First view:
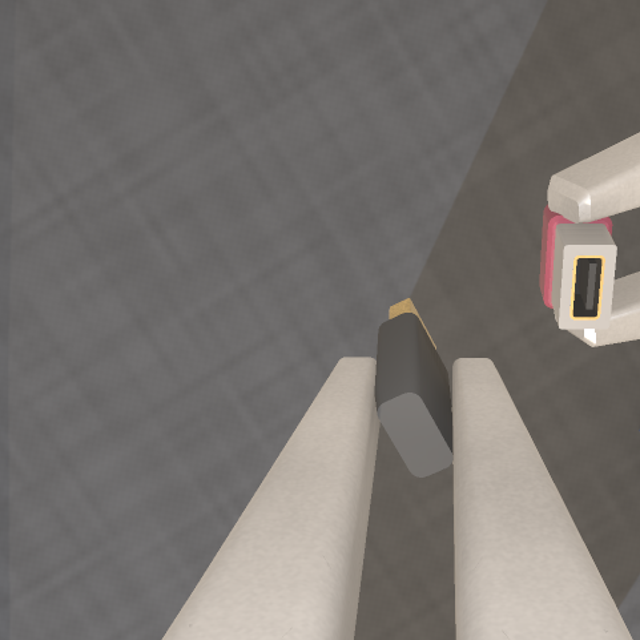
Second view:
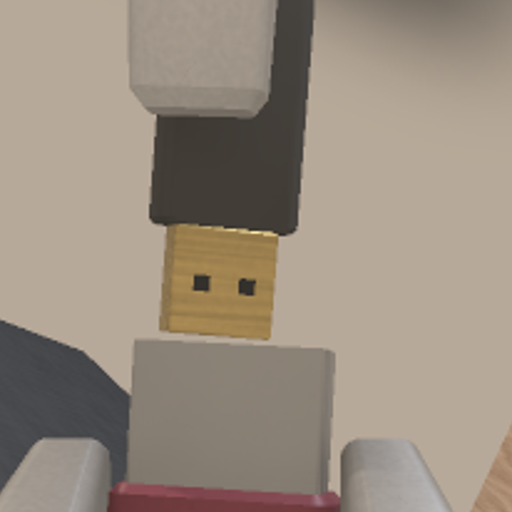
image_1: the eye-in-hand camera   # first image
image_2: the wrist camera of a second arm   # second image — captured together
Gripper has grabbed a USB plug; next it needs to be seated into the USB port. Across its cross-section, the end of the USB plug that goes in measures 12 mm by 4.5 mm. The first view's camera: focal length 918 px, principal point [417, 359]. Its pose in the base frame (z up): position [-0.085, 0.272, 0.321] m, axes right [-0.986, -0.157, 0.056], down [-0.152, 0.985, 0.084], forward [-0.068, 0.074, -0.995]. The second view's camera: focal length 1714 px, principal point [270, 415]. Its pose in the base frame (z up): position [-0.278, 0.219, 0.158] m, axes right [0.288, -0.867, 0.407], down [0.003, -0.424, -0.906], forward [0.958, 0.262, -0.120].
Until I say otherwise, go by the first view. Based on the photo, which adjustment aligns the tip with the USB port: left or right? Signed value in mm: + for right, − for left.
35
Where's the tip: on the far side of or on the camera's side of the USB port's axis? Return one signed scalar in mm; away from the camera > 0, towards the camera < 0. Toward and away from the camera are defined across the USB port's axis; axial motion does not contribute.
1
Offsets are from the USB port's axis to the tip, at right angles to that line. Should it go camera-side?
Yes.
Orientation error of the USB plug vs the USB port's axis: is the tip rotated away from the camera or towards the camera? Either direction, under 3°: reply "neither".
neither
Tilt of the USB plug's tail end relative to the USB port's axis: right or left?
Right
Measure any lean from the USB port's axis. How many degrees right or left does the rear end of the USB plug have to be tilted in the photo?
2° left.
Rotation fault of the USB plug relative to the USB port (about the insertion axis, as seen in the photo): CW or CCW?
CCW
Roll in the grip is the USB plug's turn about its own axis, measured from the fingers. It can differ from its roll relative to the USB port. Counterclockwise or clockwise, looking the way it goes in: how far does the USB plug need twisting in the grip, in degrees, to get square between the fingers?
clockwise, 26 degrees
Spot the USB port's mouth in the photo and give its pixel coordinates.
[587, 288]
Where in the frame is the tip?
[413, 327]
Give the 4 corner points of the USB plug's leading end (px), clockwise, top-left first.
[388, 306], [409, 297], [436, 347], [416, 356]
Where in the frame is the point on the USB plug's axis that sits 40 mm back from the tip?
[415, 426]
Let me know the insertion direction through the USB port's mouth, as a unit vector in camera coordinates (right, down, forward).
[0.02, -0.44, 0.90]
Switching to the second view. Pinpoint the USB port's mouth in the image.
[237, 346]
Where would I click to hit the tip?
[214, 336]
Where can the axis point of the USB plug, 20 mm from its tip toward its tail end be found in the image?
[228, 157]
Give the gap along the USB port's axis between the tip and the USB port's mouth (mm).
2 mm
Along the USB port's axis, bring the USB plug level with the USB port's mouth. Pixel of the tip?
[213, 356]
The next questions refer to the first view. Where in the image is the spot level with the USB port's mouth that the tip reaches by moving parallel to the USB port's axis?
[413, 322]
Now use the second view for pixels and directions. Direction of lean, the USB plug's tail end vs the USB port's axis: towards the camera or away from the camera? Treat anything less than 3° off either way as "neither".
neither
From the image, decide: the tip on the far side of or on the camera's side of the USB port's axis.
Far side
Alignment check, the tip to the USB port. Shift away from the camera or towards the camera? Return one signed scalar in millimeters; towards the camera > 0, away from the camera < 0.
35
